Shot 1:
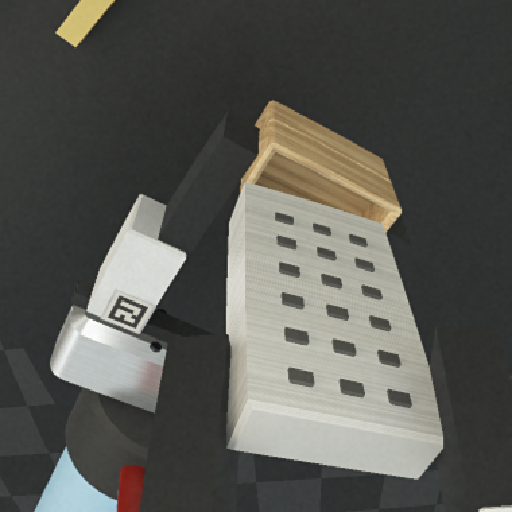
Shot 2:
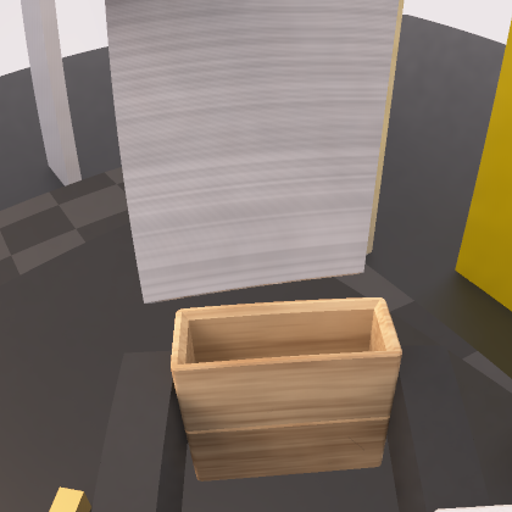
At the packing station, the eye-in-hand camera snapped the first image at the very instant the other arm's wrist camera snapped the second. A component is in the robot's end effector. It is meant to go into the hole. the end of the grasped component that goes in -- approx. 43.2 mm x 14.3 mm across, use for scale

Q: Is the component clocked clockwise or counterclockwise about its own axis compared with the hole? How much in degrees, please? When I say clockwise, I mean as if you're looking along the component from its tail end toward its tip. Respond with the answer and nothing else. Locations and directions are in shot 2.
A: 9.2° counterclockwise
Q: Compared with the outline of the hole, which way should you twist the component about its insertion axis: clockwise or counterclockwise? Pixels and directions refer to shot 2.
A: Twist it clockwise.
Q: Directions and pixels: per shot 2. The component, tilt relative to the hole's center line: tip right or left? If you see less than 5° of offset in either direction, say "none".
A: none
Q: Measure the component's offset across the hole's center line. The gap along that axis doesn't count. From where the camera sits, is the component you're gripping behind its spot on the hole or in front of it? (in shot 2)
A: In front
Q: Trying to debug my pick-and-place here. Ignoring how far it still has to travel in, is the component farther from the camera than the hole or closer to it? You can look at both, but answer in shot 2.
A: Closer
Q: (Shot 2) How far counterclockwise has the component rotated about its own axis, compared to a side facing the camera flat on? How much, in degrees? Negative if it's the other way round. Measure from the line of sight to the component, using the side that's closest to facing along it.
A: 9.7
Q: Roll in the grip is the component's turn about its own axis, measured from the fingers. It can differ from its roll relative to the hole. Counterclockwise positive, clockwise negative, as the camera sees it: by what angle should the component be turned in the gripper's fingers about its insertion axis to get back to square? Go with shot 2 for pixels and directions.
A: 24.6°
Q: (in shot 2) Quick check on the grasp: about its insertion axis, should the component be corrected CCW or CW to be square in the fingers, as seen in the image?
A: CCW
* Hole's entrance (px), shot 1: (322, 201)
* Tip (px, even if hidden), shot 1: (306, 220)
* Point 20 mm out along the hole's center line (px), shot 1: (328, 233)
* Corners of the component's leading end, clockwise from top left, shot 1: (247, 184), (376, 223), (359, 254), (234, 218)
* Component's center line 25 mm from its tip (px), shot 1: (313, 267)
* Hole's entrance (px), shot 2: (284, 328)
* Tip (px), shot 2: (250, 270)
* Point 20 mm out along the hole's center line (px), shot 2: (283, 253)
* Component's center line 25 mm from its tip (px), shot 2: (248, 156)
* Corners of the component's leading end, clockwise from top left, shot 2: (147, 269), (338, 244), (355, 274), (150, 303)
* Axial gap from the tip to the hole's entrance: 16.9 mm
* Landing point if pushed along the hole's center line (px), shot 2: (253, 333)
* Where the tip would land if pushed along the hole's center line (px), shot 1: (303, 194)
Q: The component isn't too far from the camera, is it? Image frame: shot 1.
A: No, it isn't.
